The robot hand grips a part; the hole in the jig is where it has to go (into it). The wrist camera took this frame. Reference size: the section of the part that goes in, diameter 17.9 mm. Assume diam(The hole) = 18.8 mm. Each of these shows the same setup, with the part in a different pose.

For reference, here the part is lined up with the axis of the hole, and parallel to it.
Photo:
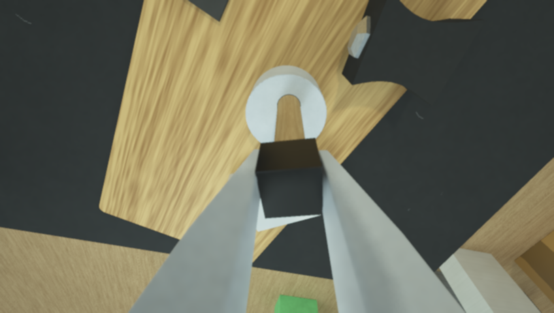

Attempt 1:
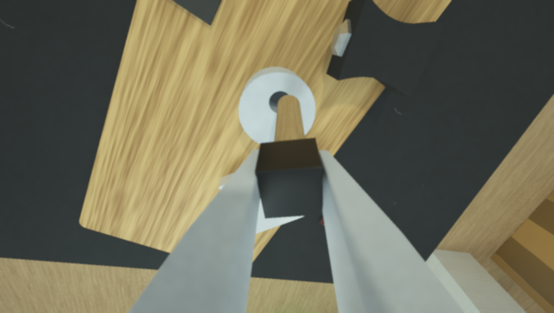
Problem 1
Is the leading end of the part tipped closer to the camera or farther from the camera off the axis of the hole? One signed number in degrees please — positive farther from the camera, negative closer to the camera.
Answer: -2
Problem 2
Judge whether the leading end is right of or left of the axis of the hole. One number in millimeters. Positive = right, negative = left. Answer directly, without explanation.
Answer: 5.6

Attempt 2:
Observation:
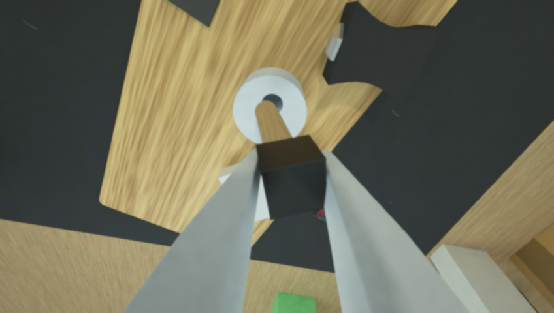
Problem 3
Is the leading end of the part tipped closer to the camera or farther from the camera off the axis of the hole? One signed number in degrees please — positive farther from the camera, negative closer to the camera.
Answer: 5
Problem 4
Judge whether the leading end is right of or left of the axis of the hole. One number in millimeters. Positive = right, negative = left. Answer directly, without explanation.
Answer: -3.8

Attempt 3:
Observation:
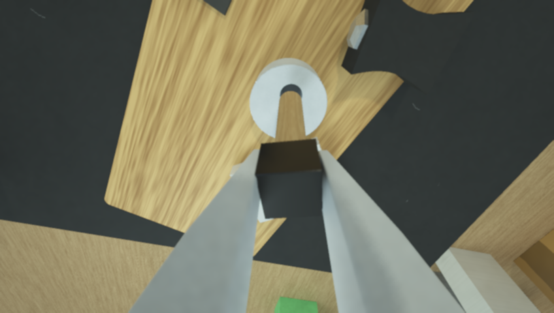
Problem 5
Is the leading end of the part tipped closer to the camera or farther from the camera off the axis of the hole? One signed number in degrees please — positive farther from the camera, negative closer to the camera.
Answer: -3
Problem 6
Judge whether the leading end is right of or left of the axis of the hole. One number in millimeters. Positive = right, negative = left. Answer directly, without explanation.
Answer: -0.9

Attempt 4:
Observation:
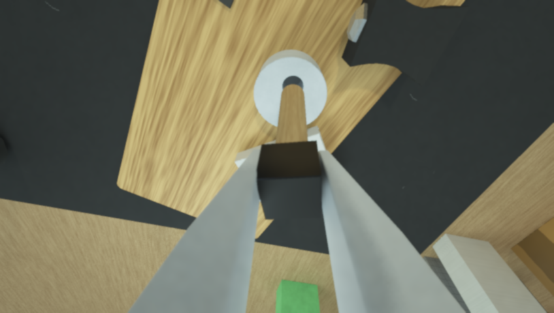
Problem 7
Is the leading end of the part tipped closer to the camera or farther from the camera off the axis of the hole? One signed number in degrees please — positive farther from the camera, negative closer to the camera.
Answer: -4
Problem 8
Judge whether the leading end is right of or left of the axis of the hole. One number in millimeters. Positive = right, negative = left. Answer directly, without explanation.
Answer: -0.4

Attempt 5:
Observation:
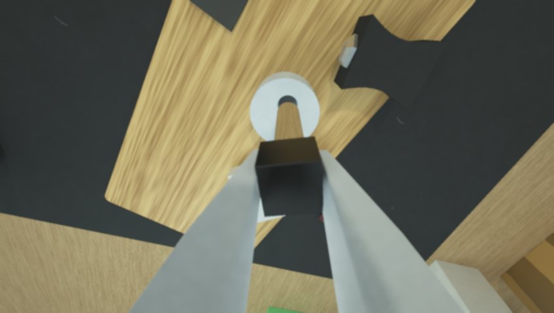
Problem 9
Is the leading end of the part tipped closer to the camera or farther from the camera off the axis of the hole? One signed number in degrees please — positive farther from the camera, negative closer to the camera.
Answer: 1
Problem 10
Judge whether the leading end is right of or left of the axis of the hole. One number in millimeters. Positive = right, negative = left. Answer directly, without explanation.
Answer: 0.2

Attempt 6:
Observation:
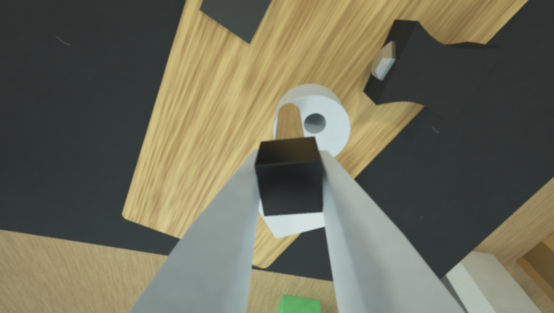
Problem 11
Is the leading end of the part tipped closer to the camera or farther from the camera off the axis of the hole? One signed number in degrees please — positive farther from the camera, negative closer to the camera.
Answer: 5
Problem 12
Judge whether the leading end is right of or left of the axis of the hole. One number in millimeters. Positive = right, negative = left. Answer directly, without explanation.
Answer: -19.4

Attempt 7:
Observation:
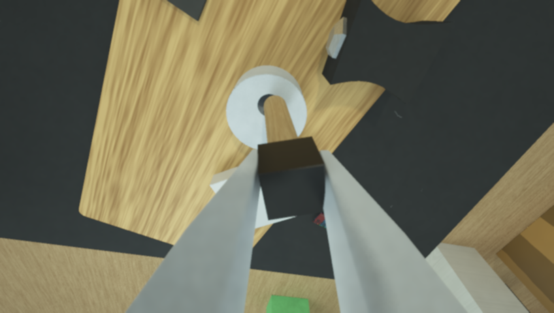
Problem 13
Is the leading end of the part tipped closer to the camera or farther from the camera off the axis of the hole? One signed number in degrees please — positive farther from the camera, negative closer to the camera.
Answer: 0
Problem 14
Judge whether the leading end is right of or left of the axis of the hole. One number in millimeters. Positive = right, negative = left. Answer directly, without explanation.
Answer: 4.7
